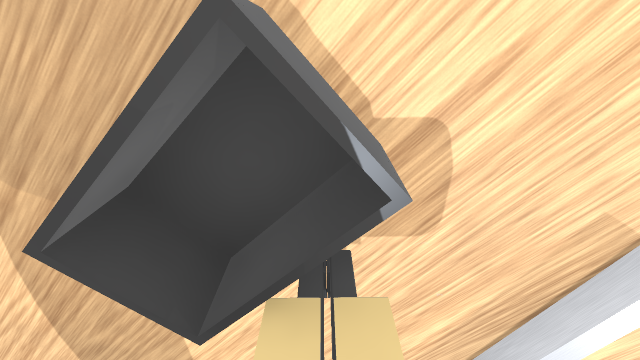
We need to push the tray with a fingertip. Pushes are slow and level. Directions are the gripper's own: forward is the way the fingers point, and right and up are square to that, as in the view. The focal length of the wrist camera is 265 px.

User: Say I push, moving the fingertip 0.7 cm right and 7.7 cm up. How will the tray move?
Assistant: It slides, and turns counterclockwise by about 35° (seen from above).

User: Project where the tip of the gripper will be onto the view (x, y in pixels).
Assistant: [342, 100]

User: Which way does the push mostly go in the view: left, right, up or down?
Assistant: up

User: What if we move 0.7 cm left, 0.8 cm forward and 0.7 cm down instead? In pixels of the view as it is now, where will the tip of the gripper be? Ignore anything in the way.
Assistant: [312, 259]

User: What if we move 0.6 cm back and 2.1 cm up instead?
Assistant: [326, 236]
